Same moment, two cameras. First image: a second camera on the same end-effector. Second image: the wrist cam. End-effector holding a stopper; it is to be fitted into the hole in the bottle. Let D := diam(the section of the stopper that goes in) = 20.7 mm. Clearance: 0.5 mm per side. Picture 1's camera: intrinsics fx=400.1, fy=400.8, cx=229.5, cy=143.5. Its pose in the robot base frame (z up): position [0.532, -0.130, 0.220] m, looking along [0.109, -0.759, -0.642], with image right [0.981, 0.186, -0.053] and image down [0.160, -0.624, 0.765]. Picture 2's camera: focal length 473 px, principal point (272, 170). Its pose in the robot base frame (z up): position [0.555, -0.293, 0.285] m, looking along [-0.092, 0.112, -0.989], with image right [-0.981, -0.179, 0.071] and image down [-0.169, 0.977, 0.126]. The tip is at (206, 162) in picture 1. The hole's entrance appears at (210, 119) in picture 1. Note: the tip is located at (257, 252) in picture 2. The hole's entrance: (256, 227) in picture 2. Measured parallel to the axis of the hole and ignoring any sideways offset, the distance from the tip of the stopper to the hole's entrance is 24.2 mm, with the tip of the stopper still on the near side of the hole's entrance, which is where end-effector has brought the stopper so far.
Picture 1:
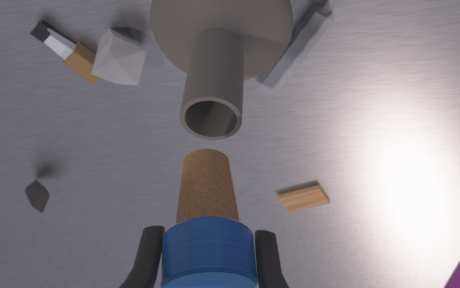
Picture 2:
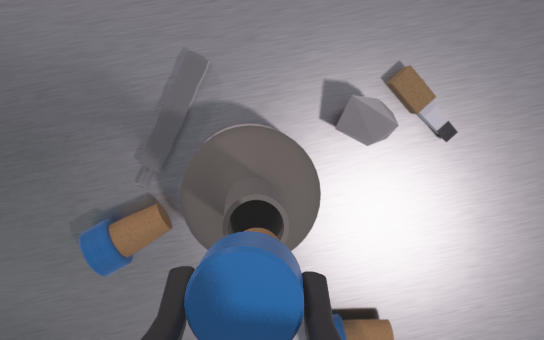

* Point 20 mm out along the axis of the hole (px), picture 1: (206, 158)
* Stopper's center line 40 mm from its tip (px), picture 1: (208, 268)
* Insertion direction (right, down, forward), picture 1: [0.05, -0.77, 0.64]
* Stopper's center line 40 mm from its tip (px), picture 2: (246, 296)
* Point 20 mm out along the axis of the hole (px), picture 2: (258, 241)
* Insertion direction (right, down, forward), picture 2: [-0.07, -0.13, 0.99]
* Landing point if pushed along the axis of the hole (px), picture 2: (254, 233)
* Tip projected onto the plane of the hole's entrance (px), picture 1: (211, 115)
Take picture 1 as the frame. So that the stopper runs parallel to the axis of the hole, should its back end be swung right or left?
Left
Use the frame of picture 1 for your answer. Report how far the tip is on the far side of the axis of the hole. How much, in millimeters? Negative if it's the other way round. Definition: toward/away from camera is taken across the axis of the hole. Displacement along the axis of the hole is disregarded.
-2
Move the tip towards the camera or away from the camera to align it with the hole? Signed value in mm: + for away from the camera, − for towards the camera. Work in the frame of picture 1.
2
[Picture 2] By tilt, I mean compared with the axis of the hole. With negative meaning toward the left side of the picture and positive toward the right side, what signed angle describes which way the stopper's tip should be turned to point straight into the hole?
-6°
